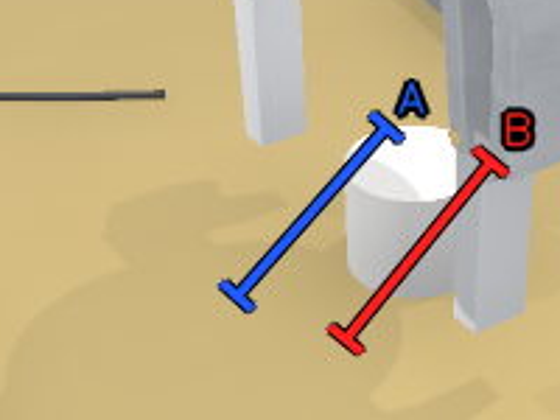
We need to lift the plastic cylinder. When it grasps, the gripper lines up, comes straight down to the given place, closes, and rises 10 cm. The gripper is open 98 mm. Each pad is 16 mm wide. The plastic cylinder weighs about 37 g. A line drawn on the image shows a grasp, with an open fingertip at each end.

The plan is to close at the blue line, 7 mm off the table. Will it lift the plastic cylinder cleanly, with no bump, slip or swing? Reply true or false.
false
